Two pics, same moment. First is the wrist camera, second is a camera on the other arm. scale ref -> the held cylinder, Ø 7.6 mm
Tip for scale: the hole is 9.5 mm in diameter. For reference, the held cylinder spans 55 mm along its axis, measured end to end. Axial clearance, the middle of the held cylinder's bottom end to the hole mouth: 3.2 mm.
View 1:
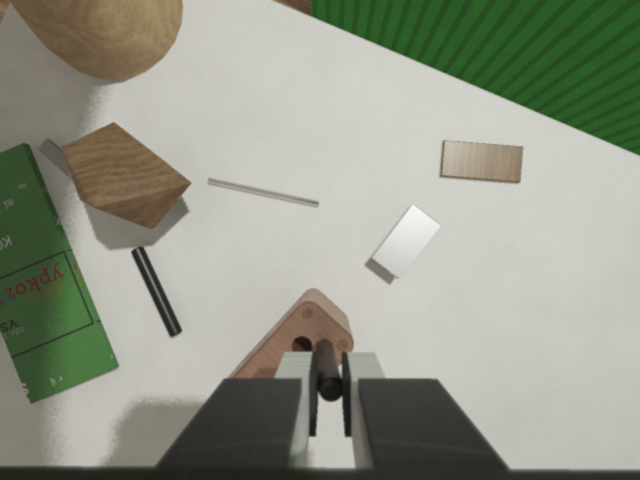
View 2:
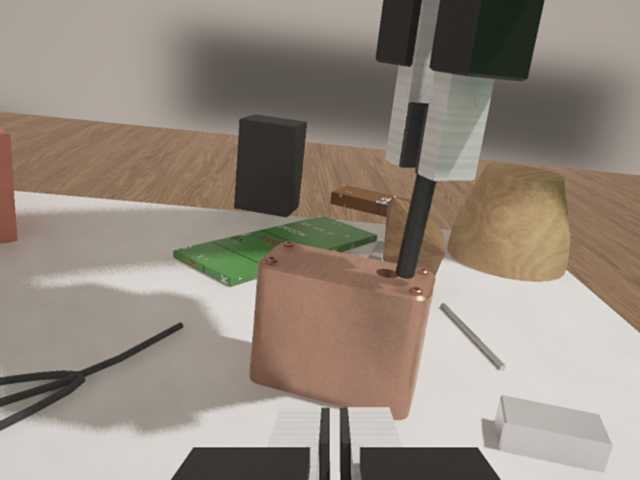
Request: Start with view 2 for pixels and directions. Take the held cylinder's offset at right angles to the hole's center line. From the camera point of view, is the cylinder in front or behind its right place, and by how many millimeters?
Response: In front, 7.6 mm

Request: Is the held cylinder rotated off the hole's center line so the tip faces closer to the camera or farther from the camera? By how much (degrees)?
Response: Farther, 1°
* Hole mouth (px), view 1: [302, 346]
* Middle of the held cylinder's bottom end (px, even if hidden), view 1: [324, 347]
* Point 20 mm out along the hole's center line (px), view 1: [298, 359]
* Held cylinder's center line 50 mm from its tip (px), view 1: [330, 384]
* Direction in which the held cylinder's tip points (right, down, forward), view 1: [-0.03, 0.04, 1.00]
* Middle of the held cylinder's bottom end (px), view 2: [404, 275]
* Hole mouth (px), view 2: [387, 273]
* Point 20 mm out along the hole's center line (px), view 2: [395, 225]
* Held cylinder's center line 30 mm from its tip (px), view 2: [421, 201]
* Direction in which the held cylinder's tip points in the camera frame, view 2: [-0.15, 0.92, 0.35]
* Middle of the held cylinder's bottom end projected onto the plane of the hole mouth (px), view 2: [403, 283]
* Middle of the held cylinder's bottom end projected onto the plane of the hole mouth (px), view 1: [324, 345]
